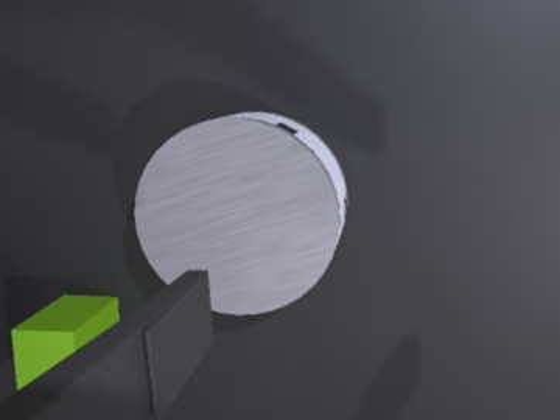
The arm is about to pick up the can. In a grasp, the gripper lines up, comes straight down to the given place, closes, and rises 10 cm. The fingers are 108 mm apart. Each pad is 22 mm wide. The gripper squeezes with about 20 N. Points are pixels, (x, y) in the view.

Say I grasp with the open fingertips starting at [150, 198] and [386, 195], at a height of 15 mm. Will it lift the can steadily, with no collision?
Yes
